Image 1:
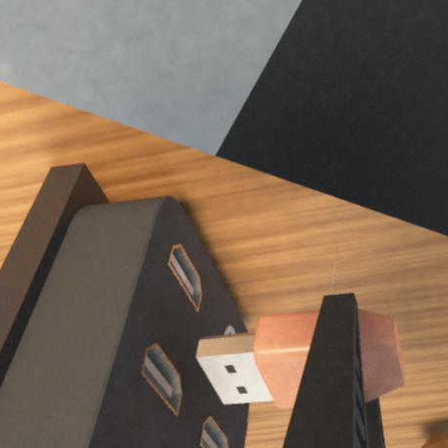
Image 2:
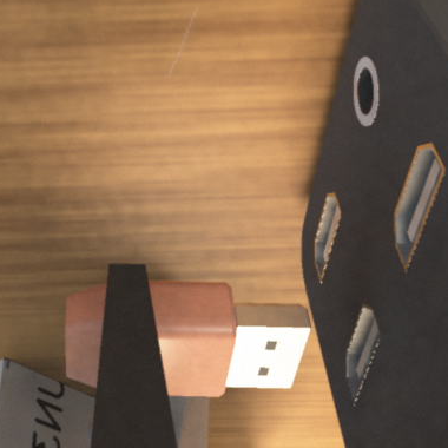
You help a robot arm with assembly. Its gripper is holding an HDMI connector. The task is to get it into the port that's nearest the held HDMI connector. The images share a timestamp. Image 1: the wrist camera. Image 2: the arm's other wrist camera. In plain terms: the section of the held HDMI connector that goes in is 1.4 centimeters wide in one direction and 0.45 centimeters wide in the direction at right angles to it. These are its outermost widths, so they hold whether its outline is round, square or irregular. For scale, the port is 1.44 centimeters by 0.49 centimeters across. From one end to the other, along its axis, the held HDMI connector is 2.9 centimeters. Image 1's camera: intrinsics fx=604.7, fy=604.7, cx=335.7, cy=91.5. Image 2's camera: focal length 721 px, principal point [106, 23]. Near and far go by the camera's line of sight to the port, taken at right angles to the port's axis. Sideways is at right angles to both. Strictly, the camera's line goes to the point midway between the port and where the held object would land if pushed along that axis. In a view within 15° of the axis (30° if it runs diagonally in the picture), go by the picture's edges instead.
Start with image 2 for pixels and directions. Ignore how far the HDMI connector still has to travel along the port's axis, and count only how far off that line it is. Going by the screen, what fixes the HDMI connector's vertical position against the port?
Bring it lower

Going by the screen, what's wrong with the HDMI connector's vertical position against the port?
It's high
